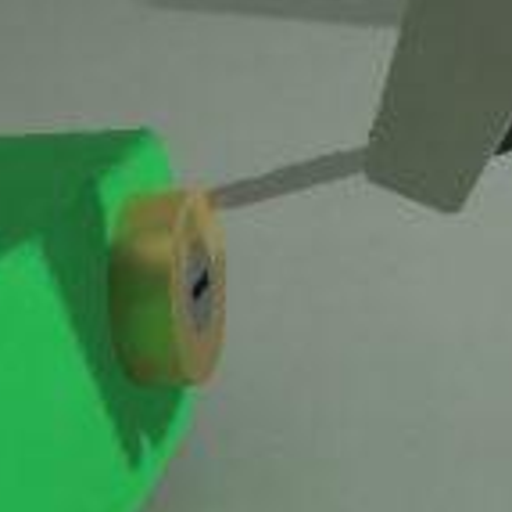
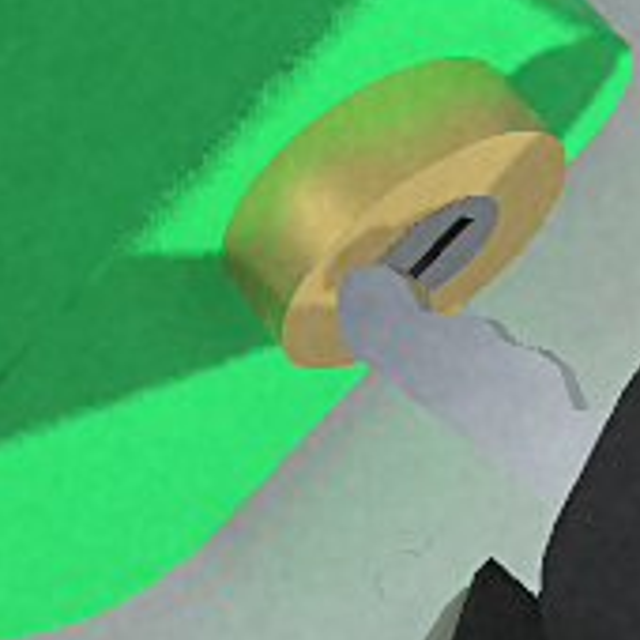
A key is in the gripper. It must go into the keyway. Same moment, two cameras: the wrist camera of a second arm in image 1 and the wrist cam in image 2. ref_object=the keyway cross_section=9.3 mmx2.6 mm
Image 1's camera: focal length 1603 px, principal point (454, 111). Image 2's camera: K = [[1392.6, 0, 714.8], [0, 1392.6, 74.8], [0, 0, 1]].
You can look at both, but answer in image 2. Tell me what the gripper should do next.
Tilt the key's back end 14° to the left and 15° further from the camera, pivoting on its leading end. Move the key 6.8 mm to the right and 12.6 mm further from the camera. Then guide it straight in.
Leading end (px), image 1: (206, 201)
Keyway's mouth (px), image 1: (200, 286)
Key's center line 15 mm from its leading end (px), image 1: (301, 175)
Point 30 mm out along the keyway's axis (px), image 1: (388, 279)
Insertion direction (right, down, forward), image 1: [-0.99, 0.05, 0.13]
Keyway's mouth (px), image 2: (432, 252)
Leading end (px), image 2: (351, 282)
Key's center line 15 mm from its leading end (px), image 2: (481, 373)
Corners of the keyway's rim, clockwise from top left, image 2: (459, 215), (474, 218), (406, 289), (390, 288)
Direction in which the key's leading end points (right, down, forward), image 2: [-0.78, -0.38, 0.50]
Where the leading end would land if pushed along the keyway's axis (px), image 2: (330, 254)
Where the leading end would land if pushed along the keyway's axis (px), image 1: (186, 202)

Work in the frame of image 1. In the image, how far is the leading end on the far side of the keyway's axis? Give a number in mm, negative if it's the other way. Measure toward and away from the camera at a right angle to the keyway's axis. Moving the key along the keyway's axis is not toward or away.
-6.1

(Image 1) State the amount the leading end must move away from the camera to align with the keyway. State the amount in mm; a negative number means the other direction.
+6.1

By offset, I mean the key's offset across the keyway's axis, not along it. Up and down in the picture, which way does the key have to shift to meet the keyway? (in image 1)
Down

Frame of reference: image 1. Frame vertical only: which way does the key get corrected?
Toward the bottom
